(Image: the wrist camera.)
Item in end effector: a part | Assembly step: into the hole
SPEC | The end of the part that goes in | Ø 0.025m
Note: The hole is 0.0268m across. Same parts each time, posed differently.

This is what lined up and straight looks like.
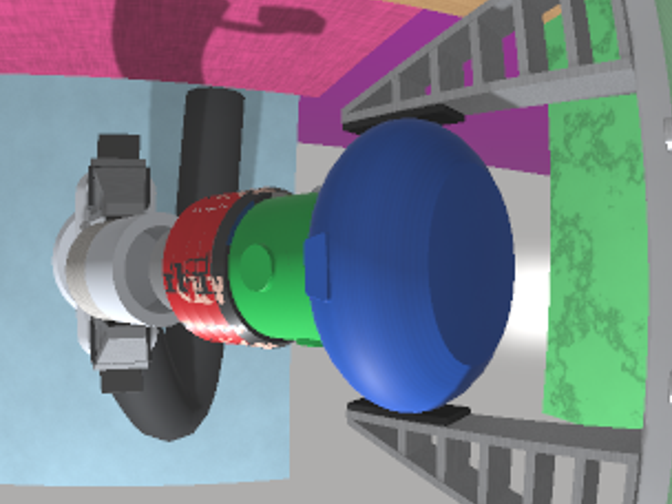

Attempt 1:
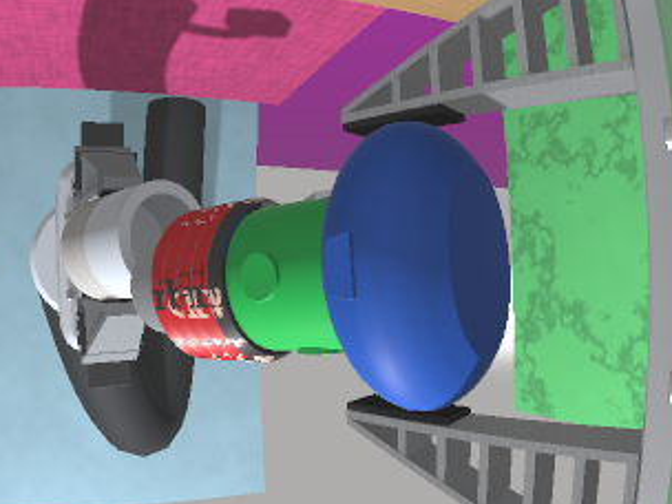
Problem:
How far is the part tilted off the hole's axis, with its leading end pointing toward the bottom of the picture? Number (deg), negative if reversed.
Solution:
0
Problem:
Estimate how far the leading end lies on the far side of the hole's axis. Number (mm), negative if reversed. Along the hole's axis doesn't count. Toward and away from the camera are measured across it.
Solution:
-8.6
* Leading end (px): (164, 287)
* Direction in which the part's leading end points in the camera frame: [-0.85, 0.08, 0.52]
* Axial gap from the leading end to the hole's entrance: 7.1 mm

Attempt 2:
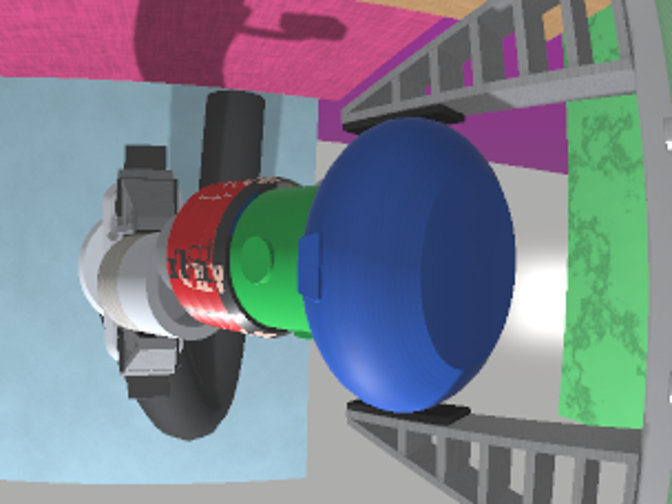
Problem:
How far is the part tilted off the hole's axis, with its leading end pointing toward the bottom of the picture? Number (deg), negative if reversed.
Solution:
-3
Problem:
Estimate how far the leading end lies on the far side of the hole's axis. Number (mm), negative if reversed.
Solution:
-8.0
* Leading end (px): (190, 253)
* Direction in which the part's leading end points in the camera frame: [-0.77, -0.05, 0.64]
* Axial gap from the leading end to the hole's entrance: 10.0 mm

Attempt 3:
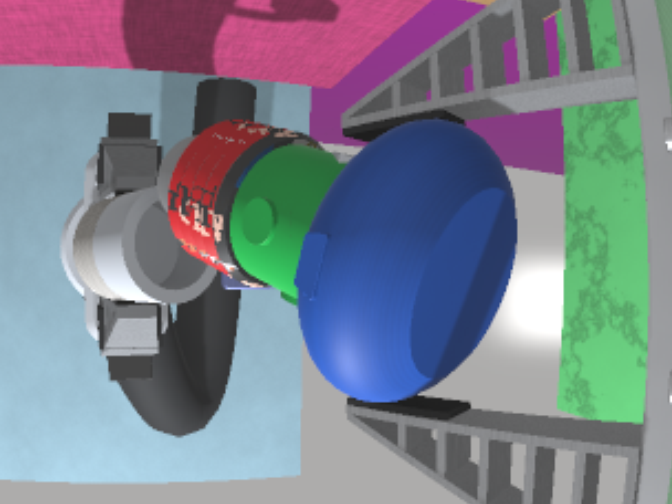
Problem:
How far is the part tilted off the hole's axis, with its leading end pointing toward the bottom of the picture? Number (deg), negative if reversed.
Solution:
-19
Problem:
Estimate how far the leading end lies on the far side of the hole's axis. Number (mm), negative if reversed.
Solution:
5.9
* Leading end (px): (192, 177)
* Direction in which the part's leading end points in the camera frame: [-0.74, -0.32, 0.59]
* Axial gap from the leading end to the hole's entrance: 5.7 mm

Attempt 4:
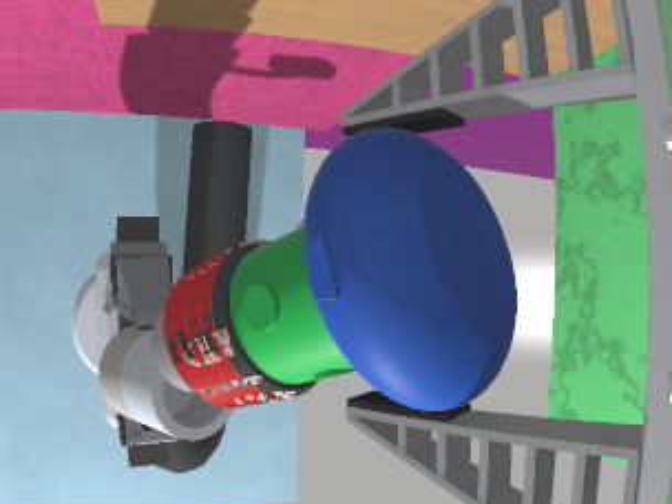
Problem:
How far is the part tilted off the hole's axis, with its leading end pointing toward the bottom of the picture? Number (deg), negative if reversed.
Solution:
16
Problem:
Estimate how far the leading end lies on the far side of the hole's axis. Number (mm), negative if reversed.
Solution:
-15.6
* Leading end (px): (186, 348)
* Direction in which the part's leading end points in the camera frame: [-0.77, 0.30, 0.56]
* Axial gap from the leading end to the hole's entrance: 11.6 mm

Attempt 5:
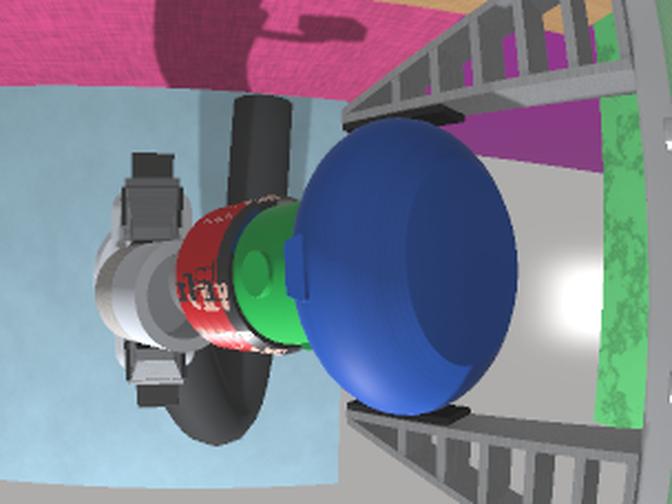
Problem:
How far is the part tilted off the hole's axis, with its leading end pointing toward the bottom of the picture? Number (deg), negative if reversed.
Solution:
2
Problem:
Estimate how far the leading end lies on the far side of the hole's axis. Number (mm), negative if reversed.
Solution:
0.9
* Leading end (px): (204, 279)
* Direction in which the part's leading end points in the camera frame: [-0.72, 0.05, 0.70]
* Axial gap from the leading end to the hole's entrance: 9.1 mm

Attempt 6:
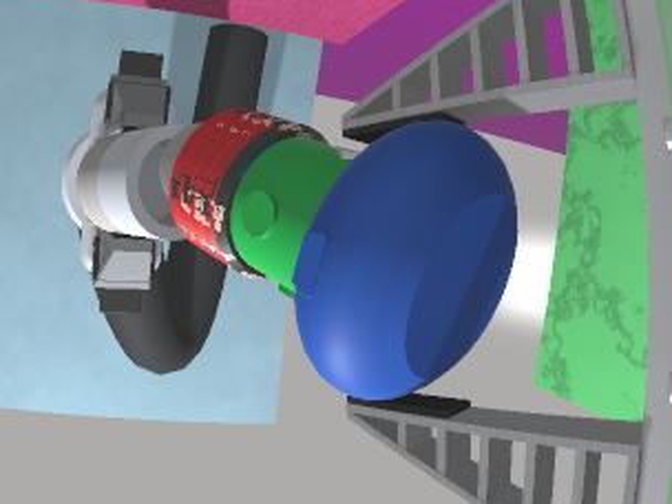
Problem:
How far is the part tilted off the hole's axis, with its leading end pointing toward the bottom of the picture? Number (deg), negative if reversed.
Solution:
-15
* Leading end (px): (195, 164)
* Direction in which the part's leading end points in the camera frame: [-0.73, -0.37, 0.58]
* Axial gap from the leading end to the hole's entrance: 9.4 mm

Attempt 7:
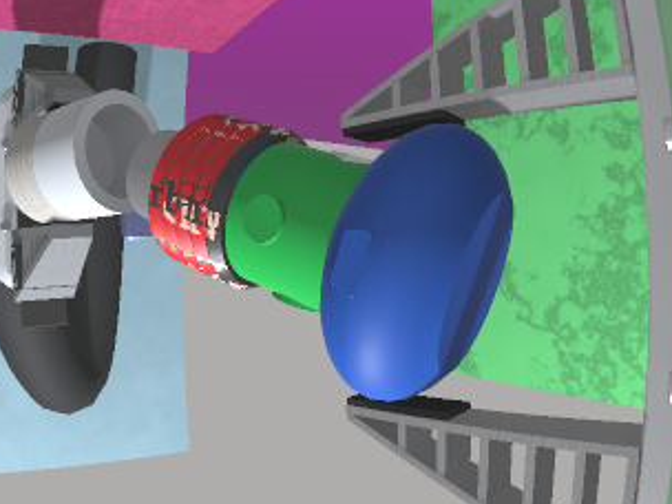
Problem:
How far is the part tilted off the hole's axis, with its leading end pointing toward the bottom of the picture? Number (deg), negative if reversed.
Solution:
-18
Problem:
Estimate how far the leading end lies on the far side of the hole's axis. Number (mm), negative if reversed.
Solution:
3.3
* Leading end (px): (160, 174)
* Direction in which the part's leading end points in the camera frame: [-0.84, -0.31, 0.43]
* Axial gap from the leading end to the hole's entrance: 10.0 mm
